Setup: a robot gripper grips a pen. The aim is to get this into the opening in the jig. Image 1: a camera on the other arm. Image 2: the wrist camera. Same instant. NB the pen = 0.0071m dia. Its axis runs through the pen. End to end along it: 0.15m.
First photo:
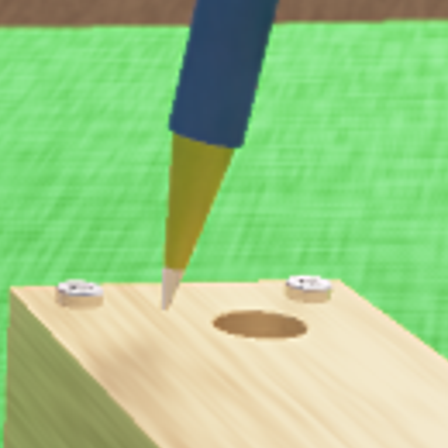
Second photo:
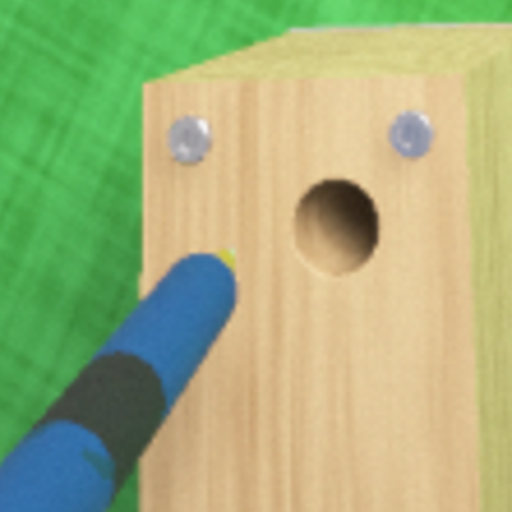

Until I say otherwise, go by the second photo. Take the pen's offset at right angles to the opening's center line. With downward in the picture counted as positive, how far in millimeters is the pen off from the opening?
+2.1 mm

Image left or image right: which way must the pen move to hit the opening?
Image right

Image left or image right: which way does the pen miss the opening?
Image left

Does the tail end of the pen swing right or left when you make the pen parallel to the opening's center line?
Left

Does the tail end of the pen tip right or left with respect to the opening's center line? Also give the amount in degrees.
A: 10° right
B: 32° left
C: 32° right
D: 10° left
A

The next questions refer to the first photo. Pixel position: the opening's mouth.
[259, 324]

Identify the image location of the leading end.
[164, 309]

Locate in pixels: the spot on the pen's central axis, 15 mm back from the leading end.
[202, 146]

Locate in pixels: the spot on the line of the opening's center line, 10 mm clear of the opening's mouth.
[268, 218]

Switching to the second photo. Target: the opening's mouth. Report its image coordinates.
[335, 227]

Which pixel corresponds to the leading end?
[231, 251]

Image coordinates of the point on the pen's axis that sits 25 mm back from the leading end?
[176, 324]

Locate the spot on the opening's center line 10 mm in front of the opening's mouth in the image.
[304, 252]

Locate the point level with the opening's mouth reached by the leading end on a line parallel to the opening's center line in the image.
[239, 245]

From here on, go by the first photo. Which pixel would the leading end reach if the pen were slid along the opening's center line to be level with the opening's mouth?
[162, 332]

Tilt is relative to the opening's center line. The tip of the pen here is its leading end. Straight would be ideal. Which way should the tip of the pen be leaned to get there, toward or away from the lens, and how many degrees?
Away from the lens, 3°
